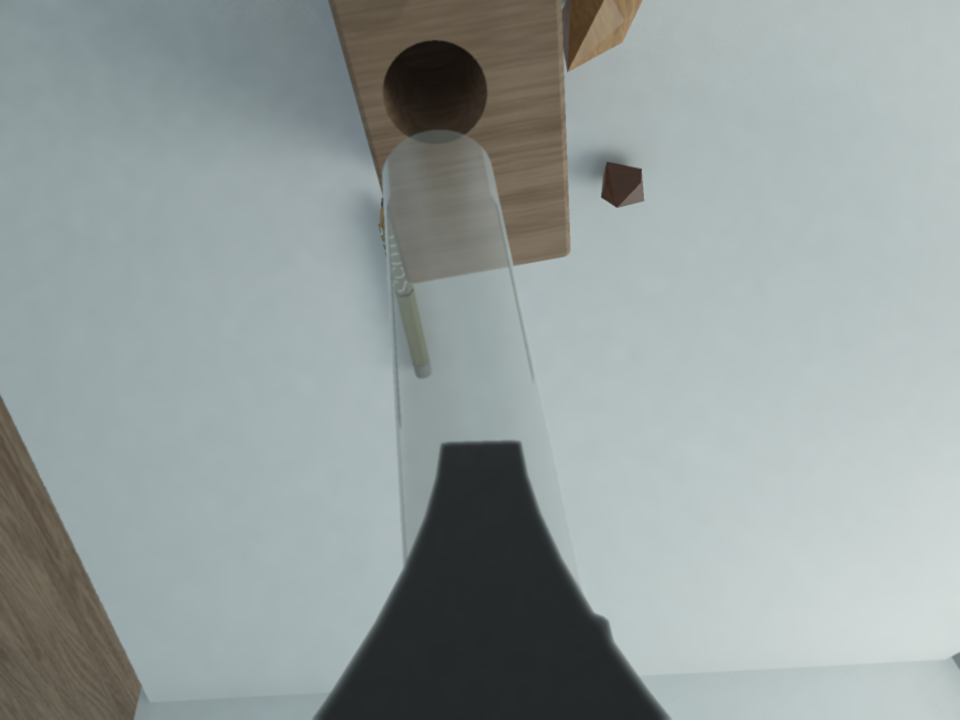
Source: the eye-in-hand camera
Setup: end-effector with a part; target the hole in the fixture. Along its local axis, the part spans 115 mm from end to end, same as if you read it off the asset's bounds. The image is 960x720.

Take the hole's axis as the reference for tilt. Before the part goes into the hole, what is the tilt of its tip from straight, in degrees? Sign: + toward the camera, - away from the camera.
+8°
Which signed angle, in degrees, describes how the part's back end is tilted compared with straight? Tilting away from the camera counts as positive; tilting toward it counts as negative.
+8°
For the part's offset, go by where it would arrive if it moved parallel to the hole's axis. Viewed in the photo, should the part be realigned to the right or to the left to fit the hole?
Right
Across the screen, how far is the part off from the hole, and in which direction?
2.2 mm to the left
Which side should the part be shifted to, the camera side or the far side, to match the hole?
The camera side, 8.3 mm.
